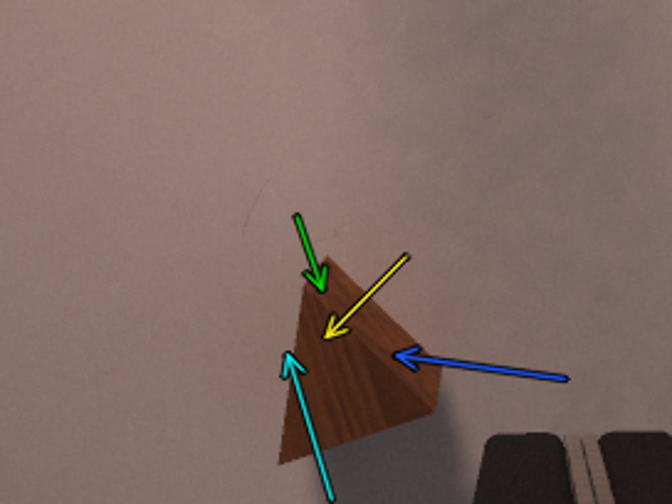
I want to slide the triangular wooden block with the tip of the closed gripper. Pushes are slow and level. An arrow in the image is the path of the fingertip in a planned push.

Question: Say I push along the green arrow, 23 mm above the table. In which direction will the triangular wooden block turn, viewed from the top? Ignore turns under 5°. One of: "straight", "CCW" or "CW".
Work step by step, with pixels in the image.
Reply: The push goes from (296, 216) to (321, 289).
In the image, it goes mostly down.
The center of mass is at (349, 365).
The push's line passes through the center of mass.
Pushing down, through the center of mass, slides it with almost no turn.
Answer: straight
